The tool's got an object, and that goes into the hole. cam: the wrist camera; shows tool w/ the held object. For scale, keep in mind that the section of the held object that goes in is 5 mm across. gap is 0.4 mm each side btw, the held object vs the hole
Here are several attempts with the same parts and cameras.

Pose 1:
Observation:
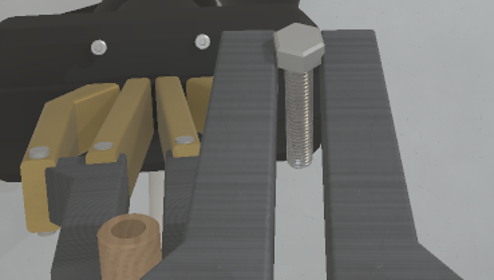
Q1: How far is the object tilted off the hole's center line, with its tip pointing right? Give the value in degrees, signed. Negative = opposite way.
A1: 3
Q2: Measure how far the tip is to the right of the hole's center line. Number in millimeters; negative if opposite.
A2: 30.6
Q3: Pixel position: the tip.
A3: [299, 159]
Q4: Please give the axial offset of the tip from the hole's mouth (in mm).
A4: 2.4 mm

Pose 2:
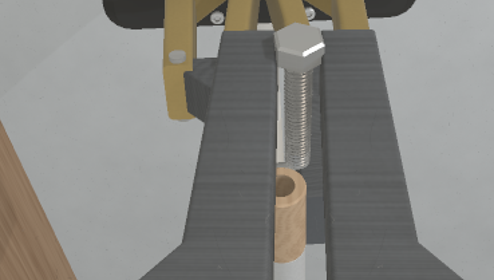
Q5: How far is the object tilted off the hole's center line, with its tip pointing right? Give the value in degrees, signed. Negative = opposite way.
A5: -1
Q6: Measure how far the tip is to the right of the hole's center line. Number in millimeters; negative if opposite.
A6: 3.2
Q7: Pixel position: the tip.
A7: [297, 160]
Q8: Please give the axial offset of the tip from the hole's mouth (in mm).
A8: 10.8 mm

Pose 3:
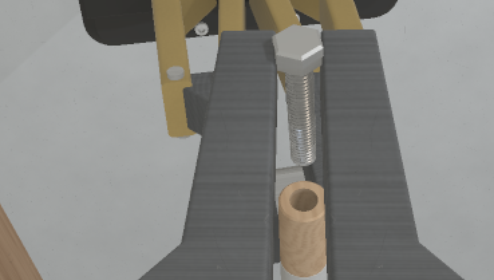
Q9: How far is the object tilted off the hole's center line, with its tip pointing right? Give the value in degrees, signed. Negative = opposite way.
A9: 2
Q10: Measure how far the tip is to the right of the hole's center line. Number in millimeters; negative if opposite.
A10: 0.0
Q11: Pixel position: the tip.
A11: [303, 156]
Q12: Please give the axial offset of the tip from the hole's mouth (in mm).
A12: 11.4 mm
